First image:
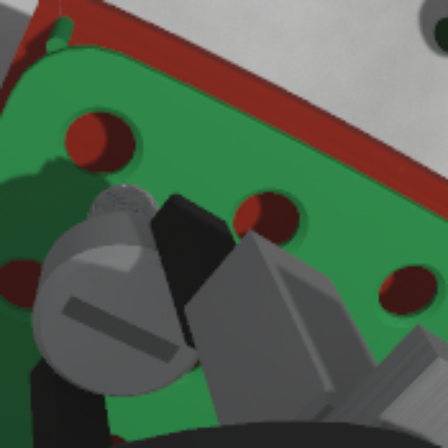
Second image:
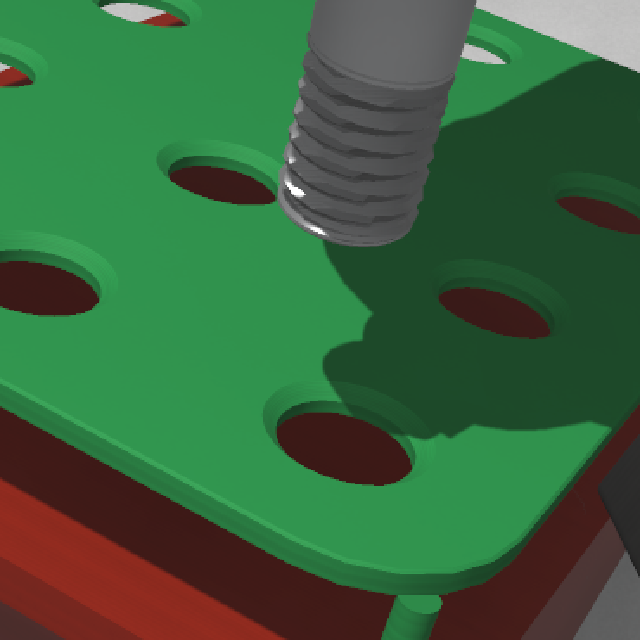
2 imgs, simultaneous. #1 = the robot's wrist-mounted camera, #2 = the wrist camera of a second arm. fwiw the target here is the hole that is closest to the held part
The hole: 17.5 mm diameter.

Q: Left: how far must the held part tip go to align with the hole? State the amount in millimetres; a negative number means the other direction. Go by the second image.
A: -7.4

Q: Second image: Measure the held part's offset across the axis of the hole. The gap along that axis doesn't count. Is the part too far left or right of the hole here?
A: left

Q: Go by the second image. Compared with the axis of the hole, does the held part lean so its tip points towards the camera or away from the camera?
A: away

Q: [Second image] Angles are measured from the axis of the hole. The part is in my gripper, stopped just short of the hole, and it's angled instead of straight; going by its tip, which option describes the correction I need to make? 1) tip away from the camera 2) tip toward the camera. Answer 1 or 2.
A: 2

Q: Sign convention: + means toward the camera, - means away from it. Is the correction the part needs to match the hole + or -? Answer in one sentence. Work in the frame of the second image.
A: The correction is +.
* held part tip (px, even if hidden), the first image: [124, 216]
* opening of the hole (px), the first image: [99, 147]
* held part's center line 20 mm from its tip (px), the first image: [123, 258]
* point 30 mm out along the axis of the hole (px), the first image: [90, 207]
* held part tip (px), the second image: [344, 209]
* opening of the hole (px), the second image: [349, 430]
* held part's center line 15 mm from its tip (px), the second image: [375, 81]
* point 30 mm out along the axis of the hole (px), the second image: [418, 200]
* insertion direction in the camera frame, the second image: [-0.19, 0.73, 0.66]
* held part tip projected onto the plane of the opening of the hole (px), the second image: [295, 397]
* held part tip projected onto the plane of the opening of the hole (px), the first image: [128, 165]
